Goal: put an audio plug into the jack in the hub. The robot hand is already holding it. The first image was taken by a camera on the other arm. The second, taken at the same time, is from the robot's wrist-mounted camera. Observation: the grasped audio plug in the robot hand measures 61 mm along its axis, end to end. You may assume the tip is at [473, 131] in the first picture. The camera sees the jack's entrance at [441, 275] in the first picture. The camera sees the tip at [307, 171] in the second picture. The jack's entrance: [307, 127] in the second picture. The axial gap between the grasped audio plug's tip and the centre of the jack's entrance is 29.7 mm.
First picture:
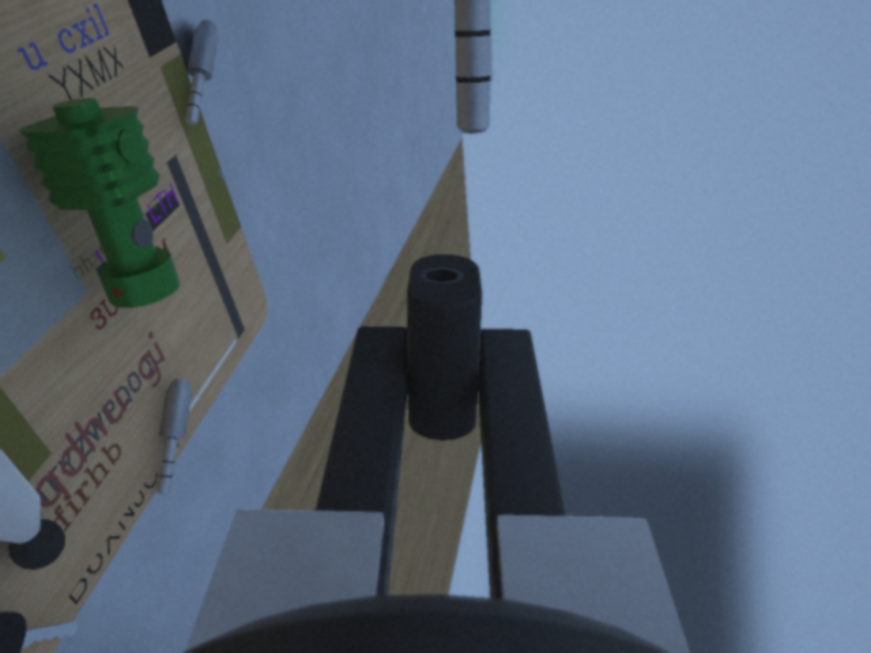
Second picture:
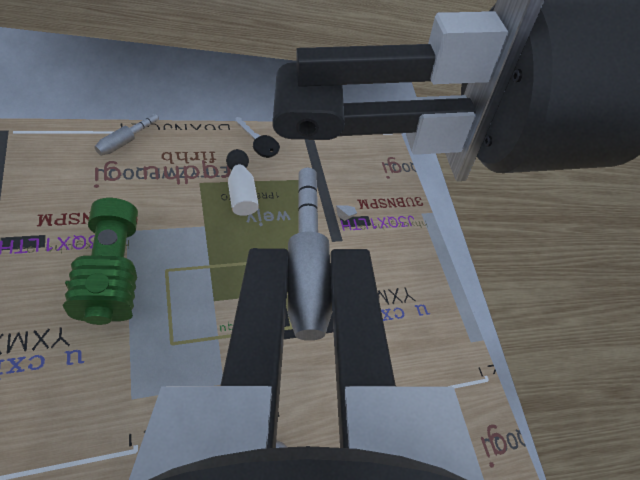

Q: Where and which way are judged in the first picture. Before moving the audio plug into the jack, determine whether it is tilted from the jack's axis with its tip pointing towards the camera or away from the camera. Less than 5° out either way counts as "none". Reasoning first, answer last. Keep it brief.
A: If it were straight, the audio plug would be seen about 81° from end-on
It's seen about 79° from end-on
Its rear end leans 81 - 79 = 2° towards the camera, so its tip points away from the camera
Final answer: none
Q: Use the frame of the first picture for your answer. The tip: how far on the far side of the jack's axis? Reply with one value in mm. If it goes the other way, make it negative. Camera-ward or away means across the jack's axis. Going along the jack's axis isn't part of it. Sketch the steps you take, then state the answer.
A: The first picture: tip at [473, 131], jack at [441, 275]
The second picture: tip at [307, 171], jack at [307, 127]
Let g be the gap along the axis, d the offset away from the first picture's camera, and s the offset to the right in the first picture
s ≈ 5.5 mm
In the first picture it looks 27.4 mm out along the axis: 0.93 g + 0.37 d - 0.01 s = 27.4
In the second picture it looks 0.3 mm across the axis (right is positive): -1.0 d + 0.02 s = 0.3
Solving: g = 29.6 mm, d = -0.2 mm
Final answer: -0.2
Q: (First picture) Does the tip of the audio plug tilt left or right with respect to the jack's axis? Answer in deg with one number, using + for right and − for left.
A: 3
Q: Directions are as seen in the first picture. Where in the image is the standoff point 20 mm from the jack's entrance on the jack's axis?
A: [443, 181]
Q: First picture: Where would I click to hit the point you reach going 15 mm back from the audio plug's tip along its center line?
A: [472, 45]
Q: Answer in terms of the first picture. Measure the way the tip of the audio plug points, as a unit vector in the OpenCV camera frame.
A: [0.04, 0.88, 0.47]
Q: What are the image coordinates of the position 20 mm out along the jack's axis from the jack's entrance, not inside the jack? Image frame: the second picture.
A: [306, 163]
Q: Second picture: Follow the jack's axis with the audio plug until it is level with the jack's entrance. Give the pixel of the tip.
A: [308, 116]
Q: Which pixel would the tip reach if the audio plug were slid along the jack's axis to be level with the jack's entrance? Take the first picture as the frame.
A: [468, 276]
